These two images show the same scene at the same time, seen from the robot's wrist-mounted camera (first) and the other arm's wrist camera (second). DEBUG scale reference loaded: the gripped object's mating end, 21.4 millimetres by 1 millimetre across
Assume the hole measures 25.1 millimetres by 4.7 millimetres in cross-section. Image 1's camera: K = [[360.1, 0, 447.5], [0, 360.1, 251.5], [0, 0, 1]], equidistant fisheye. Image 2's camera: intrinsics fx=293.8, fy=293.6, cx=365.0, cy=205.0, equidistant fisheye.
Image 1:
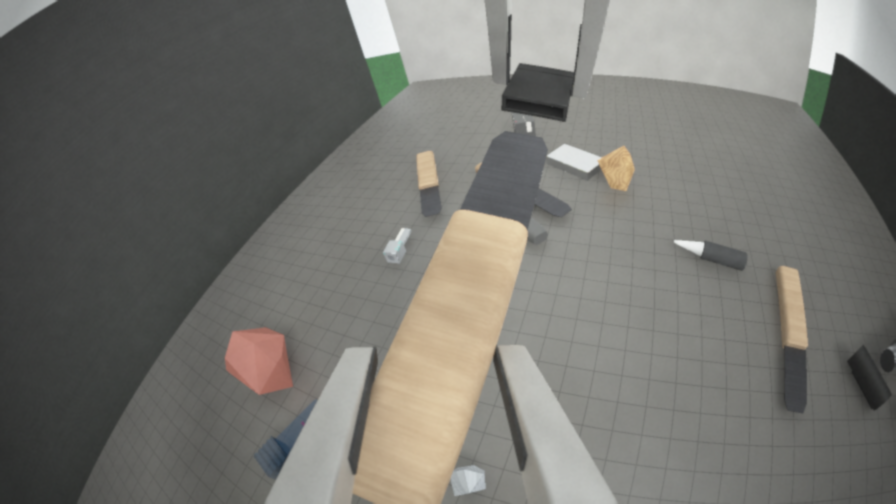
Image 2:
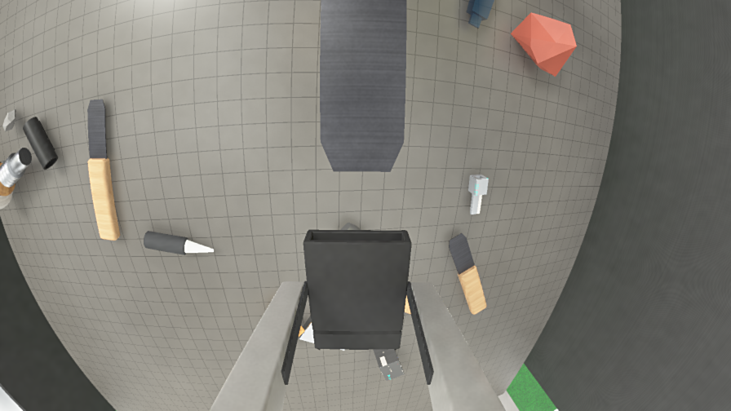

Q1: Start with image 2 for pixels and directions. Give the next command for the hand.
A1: Move the gripped object 0.0035 m towards the camera. Then slide it straight in.

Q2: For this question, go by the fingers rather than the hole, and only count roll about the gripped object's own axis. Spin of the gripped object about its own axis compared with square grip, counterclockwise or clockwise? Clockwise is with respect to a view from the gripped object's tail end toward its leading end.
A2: counterclockwise

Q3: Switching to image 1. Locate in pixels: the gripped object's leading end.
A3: (523, 134)

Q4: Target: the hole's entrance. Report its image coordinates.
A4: (533, 108)

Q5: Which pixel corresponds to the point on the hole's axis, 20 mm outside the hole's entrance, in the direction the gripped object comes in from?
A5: (525, 131)

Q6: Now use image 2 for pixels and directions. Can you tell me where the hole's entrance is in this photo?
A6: (357, 236)

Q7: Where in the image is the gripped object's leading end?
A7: (361, 171)

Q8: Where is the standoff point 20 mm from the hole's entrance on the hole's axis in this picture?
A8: (357, 163)

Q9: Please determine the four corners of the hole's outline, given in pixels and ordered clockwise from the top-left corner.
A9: (312, 231), (402, 232), (404, 239), (310, 239)

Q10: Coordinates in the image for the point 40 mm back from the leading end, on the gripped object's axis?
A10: (363, 18)

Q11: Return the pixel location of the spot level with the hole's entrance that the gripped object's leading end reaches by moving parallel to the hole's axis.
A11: (361, 230)

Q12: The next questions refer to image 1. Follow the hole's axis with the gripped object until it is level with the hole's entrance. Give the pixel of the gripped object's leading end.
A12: (530, 114)

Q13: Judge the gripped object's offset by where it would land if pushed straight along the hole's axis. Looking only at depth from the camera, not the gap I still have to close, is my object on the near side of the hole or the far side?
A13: It's on the far side.

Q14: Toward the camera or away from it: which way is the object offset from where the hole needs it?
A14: Away
